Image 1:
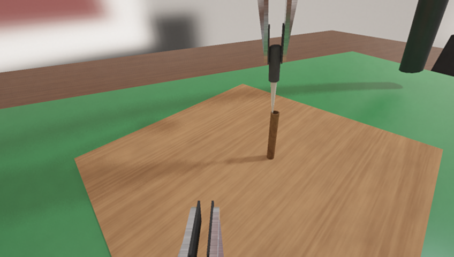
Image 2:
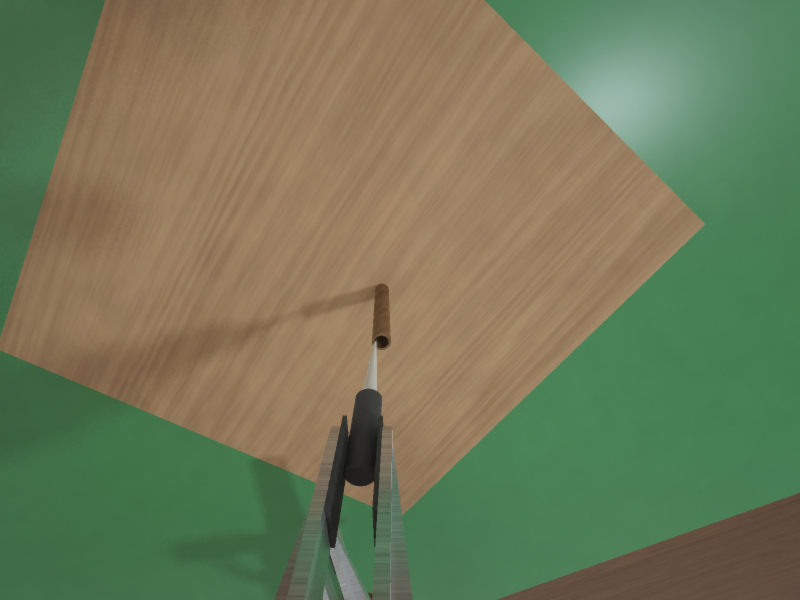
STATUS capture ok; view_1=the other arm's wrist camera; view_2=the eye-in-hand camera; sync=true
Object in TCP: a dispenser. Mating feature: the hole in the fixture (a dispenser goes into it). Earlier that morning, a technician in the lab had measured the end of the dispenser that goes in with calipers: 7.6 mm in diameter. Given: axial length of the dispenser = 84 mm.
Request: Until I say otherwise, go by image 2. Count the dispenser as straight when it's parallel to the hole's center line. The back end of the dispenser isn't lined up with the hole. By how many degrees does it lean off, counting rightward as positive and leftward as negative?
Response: -2.5°

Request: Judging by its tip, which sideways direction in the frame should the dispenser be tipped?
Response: Left

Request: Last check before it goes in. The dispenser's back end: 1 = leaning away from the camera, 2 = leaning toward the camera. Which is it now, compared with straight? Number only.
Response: 1

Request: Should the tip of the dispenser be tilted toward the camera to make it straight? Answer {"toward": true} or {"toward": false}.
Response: {"toward": false}
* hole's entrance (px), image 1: [275, 112]
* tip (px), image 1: [272, 112]
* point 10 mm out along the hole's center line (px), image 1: [275, 105]
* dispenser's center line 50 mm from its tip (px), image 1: [274, 76]
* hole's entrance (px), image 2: [381, 341]
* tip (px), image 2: [375, 342]
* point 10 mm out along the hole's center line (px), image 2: [381, 351]
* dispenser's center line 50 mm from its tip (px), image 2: [367, 406]
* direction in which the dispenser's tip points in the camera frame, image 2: [0.00, -0.44, 0.90]
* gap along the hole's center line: 0.0002 m
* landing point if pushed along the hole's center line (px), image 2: [375, 342]
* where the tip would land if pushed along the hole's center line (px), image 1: [272, 112]
